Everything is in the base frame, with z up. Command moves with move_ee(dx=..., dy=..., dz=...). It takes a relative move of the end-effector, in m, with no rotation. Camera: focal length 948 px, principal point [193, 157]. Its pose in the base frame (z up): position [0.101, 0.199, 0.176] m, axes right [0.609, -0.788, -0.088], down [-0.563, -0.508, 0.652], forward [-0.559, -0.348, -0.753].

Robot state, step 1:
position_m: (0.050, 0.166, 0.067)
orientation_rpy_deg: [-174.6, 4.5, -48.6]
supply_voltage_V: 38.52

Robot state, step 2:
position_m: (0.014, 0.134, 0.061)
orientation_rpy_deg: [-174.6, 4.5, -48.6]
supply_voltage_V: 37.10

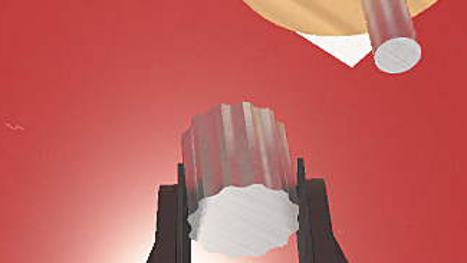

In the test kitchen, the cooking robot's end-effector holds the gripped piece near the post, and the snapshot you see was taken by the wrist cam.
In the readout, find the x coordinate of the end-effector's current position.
0.014 m
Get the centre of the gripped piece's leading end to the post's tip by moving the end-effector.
move_ee(dx=0.031, dy=-0.009, dz=-0.002)
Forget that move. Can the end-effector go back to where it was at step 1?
move_ee(dx=0.036, dy=0.032, dz=0.006)
